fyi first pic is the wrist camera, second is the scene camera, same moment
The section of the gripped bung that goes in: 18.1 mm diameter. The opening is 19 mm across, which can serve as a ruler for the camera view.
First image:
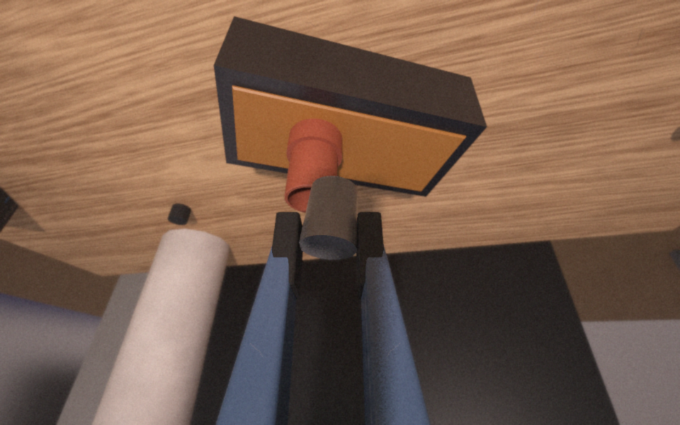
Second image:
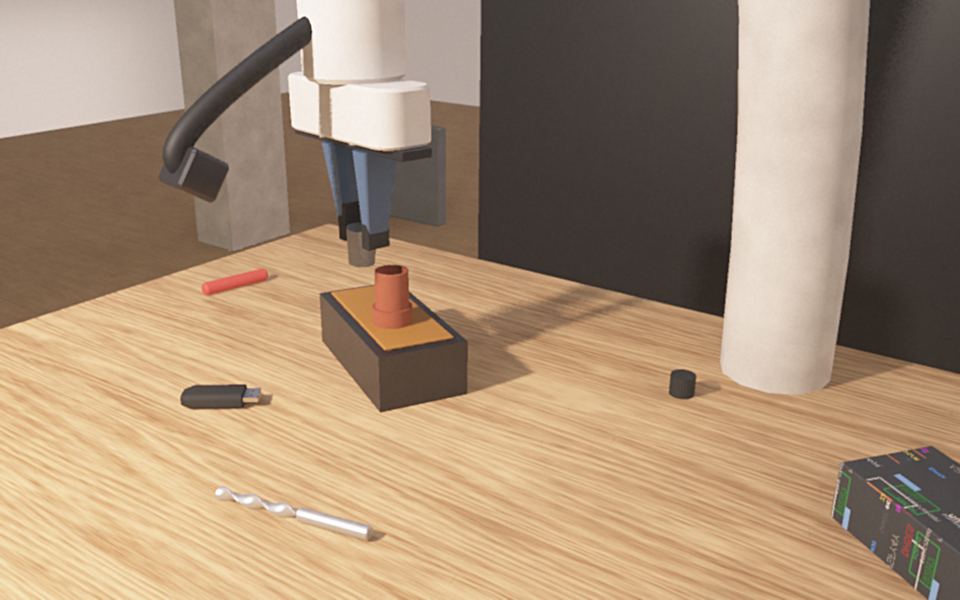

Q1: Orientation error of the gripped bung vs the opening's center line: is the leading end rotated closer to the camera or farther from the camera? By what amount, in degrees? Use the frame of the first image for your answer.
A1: 1 degree closer
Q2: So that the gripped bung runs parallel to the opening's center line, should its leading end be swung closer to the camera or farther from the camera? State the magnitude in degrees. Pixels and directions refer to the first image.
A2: 1 degree farther
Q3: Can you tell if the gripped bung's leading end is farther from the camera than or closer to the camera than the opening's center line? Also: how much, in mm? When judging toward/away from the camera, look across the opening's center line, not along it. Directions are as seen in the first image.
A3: 16.2 mm closer
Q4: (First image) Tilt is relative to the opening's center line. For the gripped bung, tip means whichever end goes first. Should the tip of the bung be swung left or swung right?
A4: It should be swung left.
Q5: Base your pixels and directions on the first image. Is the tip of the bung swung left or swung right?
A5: It's swung right.
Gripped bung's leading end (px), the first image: (334,190)
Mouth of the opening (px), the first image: (310,200)
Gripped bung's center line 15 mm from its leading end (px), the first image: (330,226)
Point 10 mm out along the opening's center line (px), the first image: (308,221)
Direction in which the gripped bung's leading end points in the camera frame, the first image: [0.08, -0.85, 0.51]
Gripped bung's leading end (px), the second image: (361,262)
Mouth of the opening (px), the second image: (391,269)
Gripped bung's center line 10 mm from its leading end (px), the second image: (361,247)
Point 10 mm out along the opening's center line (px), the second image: (391,254)
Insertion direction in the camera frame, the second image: [-0.01, 0.93, 0.36]
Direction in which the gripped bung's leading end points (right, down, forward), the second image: [-0.05, 0.92, 0.40]
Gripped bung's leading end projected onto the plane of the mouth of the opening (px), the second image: (362,270)
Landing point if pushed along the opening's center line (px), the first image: (334,178)
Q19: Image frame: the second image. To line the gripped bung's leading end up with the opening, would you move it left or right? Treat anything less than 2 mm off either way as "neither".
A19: Right
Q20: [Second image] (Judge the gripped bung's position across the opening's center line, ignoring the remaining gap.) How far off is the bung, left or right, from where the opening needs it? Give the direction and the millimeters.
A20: 18.5 mm left
